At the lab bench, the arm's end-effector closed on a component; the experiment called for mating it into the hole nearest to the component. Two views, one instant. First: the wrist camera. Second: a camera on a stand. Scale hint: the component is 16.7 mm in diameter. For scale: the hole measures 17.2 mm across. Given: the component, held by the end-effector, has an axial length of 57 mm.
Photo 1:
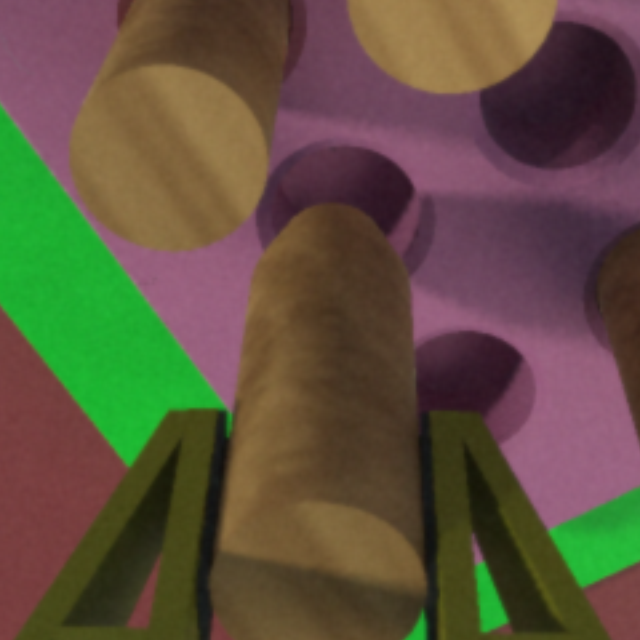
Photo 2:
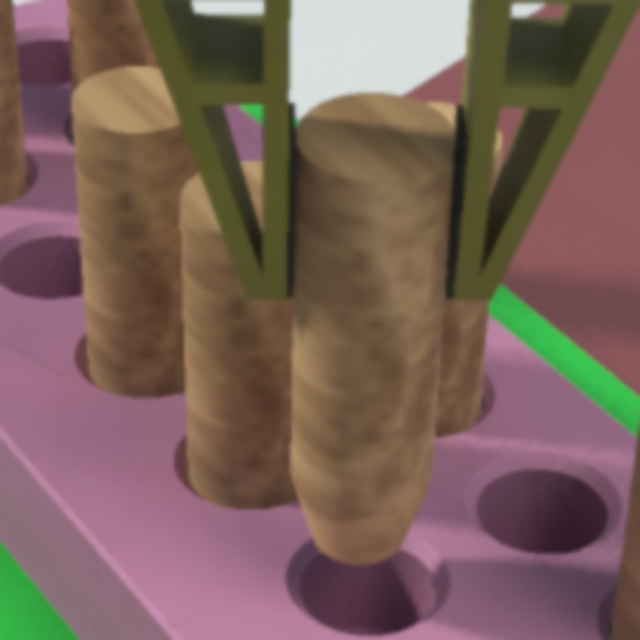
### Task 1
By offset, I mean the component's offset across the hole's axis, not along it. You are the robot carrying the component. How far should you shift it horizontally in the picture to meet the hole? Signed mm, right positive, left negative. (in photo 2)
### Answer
+1.4 mm
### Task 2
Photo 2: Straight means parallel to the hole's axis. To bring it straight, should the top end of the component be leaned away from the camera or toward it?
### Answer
Lean it 2 degrees away from the camera.
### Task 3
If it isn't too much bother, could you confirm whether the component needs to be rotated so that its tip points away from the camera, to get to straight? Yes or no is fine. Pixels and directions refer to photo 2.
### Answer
No
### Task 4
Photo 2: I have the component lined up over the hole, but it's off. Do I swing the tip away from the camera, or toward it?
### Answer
Toward the camera.
